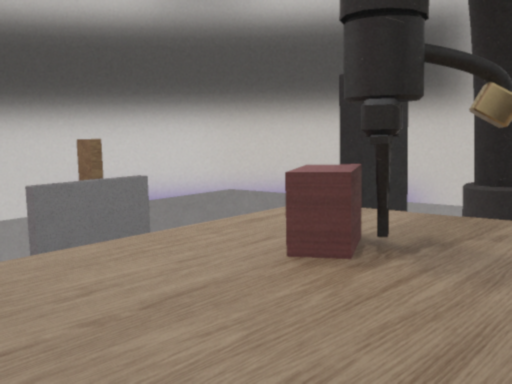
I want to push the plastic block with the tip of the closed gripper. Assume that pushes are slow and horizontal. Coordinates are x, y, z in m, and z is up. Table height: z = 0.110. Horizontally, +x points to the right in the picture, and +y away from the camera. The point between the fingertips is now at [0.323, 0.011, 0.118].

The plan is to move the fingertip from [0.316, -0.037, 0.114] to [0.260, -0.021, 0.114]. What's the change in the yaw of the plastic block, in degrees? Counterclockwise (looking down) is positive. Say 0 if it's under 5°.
-36
